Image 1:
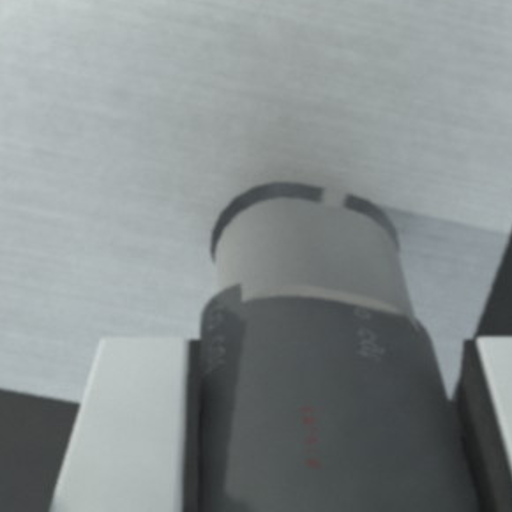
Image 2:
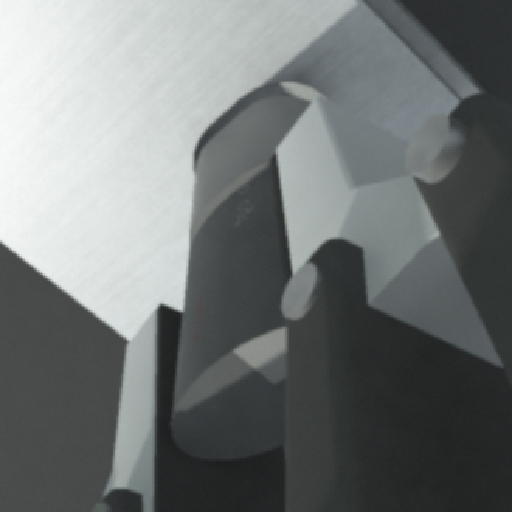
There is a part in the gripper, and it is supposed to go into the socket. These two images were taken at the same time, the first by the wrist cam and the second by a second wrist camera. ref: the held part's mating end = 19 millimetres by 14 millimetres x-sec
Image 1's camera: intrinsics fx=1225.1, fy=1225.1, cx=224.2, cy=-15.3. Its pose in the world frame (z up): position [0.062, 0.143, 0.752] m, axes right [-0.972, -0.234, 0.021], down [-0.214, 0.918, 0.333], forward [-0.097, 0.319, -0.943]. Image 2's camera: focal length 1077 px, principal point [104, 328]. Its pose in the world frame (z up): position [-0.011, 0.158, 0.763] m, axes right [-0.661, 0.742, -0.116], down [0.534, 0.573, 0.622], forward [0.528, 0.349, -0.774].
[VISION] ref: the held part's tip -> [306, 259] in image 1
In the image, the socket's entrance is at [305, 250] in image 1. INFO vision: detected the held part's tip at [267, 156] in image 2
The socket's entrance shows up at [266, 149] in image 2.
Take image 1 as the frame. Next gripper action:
It's lined up and straight, so guide it straight in.
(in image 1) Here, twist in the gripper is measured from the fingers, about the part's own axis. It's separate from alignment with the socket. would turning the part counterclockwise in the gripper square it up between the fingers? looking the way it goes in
yes
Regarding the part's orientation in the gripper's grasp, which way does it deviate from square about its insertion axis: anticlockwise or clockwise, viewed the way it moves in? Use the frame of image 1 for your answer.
Clockwise
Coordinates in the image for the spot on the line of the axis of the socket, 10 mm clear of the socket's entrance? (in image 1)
[313, 305]
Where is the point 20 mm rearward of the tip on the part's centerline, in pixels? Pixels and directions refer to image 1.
[324, 384]
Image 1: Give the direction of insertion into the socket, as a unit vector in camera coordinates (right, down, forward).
[-0.02, -0.33, 0.94]
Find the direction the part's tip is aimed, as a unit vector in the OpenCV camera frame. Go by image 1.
[-0.01, -0.34, 0.94]
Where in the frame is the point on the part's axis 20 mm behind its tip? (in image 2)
[266, 248]
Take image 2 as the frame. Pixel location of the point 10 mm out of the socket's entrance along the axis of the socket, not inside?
[266, 191]
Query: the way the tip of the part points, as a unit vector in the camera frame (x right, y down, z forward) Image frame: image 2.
[0.12, -0.63, 0.77]
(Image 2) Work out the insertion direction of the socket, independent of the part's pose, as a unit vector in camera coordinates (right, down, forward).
[0.12, -0.62, 0.77]
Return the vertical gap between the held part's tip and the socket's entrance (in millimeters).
1.7 mm
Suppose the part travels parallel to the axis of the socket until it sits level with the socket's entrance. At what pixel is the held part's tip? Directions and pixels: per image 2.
[267, 150]
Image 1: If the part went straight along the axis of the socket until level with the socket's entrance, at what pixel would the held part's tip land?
[305, 250]
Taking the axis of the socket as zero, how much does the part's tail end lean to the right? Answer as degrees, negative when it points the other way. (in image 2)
0
